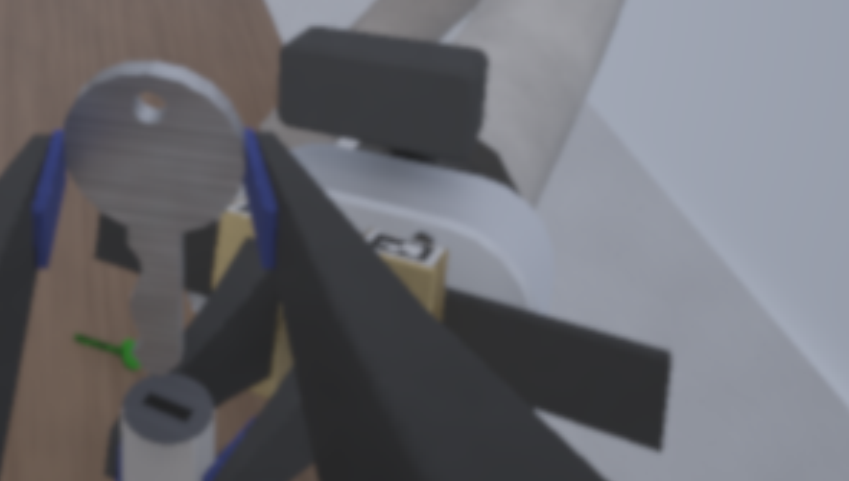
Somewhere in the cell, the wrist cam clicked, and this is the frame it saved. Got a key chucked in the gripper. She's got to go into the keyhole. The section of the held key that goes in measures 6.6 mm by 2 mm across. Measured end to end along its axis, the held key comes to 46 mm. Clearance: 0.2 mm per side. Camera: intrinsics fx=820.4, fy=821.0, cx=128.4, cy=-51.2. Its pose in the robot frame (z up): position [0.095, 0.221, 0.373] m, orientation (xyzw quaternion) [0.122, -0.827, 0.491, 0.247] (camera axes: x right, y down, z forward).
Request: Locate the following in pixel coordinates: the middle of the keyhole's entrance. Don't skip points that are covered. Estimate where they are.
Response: (167, 407)

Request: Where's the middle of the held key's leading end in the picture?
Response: (157, 368)

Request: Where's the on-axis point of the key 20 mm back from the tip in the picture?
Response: (155, 250)

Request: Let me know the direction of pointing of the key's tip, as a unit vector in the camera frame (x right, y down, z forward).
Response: [0.03, 0.93, 0.36]

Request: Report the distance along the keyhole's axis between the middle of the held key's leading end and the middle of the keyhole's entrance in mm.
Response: 6.7 mm

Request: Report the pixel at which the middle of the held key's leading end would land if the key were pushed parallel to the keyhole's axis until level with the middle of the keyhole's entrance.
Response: (157, 410)

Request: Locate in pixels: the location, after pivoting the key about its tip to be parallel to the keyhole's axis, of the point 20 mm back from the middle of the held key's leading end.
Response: (155, 236)

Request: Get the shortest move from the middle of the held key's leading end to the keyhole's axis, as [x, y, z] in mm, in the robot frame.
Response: [-1.2, -0.5, 0.6]

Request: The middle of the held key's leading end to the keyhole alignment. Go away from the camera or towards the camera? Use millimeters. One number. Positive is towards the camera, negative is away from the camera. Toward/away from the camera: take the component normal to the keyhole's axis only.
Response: -0.6

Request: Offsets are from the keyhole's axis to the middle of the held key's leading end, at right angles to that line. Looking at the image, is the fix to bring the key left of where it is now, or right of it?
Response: The fix is to bring it right.

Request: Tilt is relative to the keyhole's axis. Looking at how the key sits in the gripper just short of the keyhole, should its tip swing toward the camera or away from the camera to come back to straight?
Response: Its tip should swing 8° toward the camera.

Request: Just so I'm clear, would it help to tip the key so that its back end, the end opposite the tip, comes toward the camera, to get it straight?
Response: No

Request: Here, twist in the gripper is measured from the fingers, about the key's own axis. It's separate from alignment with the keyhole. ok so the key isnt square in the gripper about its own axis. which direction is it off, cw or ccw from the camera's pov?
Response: cw

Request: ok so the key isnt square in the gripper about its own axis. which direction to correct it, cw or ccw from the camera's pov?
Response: ccw

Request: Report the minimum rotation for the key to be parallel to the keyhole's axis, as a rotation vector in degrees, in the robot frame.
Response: [7, -1, -4]

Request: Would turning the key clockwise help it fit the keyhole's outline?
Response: Yes.

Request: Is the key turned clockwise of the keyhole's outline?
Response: No.

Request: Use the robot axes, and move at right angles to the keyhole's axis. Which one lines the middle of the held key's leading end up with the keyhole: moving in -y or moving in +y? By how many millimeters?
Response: 0.5 mm -y
